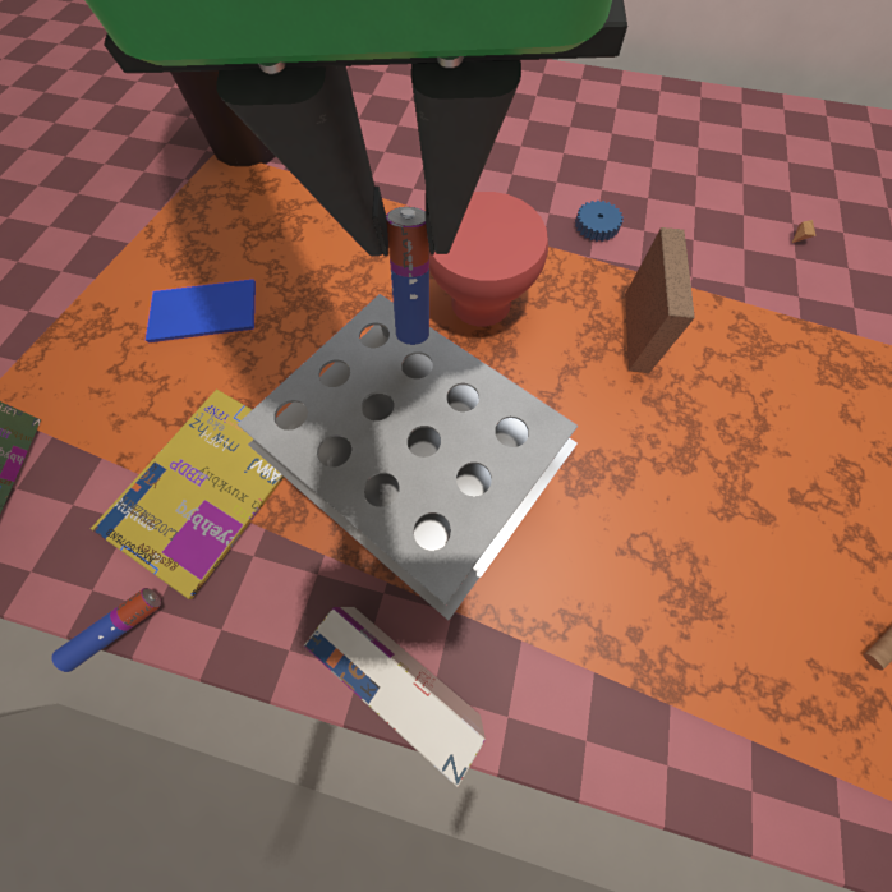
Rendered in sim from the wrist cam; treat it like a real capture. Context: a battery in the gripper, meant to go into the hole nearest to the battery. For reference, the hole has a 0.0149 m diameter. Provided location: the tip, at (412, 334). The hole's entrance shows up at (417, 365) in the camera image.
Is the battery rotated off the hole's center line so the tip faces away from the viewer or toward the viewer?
Toward

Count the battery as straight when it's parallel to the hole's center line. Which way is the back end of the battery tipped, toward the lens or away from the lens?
Away from the lens

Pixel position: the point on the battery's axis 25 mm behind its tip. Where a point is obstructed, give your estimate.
(410, 282)

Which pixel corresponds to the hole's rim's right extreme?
(432, 362)

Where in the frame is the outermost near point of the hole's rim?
(419, 378)

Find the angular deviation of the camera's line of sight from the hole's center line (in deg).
32.2

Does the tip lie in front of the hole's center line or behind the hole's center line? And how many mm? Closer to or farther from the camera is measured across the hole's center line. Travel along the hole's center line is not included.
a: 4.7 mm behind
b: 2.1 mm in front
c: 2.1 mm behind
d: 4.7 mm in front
c

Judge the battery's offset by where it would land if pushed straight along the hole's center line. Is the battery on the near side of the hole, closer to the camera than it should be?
No

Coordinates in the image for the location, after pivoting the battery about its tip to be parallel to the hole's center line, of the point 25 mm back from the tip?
(406, 293)

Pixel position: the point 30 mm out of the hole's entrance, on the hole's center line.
(410, 325)

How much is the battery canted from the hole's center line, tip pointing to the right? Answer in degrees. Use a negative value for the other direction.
-5.5

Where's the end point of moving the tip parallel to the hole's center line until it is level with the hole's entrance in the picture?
(417, 361)
